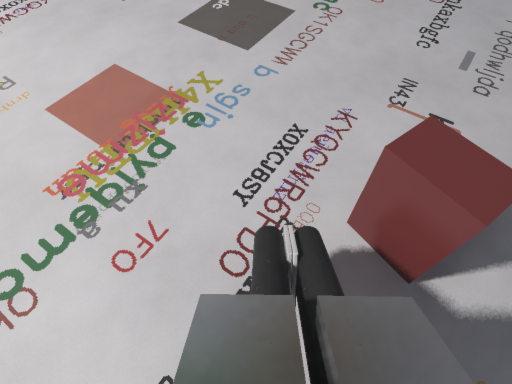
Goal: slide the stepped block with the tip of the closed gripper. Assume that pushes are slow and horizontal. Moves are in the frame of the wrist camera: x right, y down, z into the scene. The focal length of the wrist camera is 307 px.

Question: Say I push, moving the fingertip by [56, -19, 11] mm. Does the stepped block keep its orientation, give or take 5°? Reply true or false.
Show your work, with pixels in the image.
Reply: The push goes from [287, 249] to [410, 202].
In the image, it goes mostly right.
The center of mass is at [424, 204]. Projected to the push's height, it's at [434, 193].
The push's line passes through the center of mass.
Pushing right, through the center of mass, slides it with almost no turn.
Answer: true

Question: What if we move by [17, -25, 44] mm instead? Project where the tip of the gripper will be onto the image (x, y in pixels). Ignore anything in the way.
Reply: [310, 189]

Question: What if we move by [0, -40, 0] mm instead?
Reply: [287, 151]

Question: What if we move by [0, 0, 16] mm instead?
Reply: [283, 243]

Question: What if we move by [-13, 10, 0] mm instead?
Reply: [254, 274]

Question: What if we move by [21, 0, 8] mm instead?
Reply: [333, 246]
